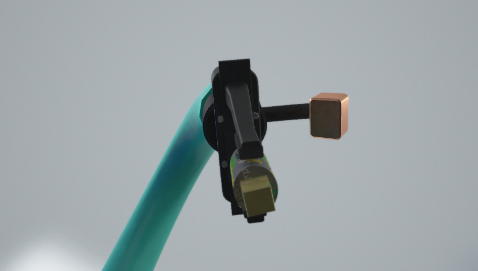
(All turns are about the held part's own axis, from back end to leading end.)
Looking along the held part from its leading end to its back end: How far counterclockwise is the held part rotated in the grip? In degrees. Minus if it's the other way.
8
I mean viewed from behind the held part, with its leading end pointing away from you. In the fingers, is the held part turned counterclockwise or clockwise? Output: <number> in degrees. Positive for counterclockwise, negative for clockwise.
-8
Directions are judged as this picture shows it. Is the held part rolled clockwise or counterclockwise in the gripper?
Counterclockwise
